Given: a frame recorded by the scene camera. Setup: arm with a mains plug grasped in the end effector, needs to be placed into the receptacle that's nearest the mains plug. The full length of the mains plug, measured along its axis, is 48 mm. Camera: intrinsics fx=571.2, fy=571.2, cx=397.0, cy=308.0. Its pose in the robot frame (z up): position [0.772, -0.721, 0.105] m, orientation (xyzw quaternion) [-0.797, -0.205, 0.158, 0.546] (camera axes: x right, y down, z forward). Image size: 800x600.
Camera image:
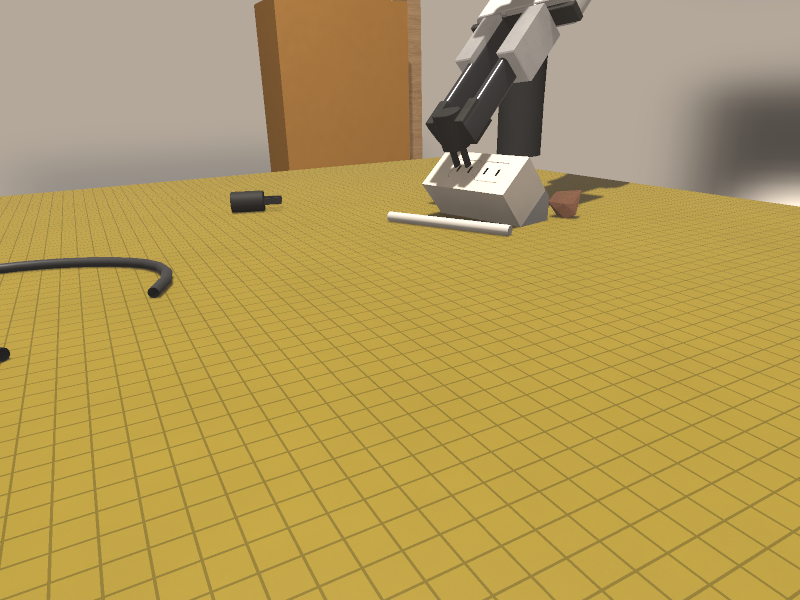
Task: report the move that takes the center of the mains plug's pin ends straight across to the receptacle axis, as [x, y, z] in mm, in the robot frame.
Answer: [-0.1, -0.2, -0.2]
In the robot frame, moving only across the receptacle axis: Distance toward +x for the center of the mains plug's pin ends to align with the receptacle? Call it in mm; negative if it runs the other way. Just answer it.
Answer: -0.1
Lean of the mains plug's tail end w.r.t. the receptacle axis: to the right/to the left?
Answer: Right
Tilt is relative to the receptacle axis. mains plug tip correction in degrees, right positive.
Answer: 12.3
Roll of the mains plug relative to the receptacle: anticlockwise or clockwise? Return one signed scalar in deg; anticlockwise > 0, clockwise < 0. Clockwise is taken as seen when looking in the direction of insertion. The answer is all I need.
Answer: 0.6
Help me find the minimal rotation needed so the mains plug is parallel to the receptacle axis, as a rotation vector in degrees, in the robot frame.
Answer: [18, -3, 3]
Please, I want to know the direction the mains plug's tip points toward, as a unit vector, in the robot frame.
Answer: [0.19, 0.32, -0.93]
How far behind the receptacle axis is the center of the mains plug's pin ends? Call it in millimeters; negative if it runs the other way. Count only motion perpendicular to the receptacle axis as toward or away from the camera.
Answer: 0.2
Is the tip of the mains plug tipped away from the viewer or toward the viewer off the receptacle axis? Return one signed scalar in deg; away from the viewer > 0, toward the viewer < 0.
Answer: -14.1
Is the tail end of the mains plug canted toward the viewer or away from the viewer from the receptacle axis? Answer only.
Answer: Away
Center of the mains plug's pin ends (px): [463, 166]
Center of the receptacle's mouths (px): [464, 169]
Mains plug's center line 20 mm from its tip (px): [456, 144]
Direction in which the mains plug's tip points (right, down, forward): [0.35, 0.79, 0.50]
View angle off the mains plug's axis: 70.6°
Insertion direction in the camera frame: [0.51, 0.56, 0.66]
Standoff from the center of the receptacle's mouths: 2.7 mm
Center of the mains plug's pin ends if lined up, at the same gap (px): [463, 166]
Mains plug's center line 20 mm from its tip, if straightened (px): [452, 149]
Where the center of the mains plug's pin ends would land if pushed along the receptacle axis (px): [464, 168]
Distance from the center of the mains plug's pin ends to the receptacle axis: 0.3 mm
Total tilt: 18.6°
